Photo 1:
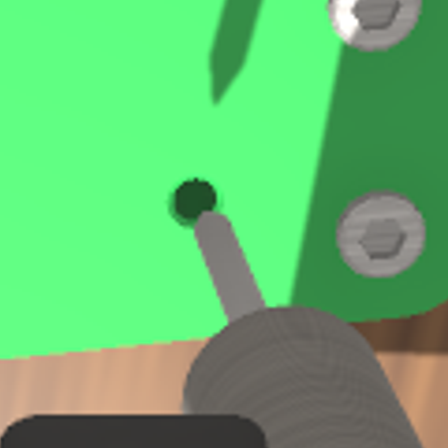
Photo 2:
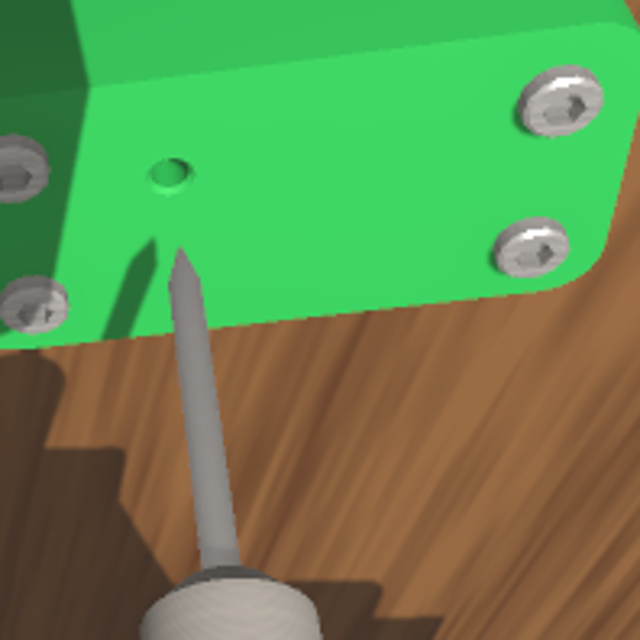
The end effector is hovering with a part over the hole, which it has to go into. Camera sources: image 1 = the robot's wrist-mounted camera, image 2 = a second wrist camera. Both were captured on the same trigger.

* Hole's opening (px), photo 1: (195, 201)
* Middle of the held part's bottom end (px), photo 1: (205, 212)
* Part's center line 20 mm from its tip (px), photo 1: (258, 341)
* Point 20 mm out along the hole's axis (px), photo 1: (233, 323)
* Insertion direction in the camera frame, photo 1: [0.03, -0.46, 0.89]
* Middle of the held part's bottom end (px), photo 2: (179, 248)
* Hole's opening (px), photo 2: (170, 176)
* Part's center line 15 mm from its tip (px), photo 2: (203, 434)
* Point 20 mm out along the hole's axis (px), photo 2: (211, 413)
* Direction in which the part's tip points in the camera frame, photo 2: [0.00, -0.74, 0.67]
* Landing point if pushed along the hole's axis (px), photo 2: (169, 189)
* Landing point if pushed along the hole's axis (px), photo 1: (195, 182)

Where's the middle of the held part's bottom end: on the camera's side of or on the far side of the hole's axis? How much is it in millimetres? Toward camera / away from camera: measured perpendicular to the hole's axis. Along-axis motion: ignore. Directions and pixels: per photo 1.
1.1 mm to the camera's side

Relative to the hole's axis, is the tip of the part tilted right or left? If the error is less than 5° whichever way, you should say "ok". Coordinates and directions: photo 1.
ok

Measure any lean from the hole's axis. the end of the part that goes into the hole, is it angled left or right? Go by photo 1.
left
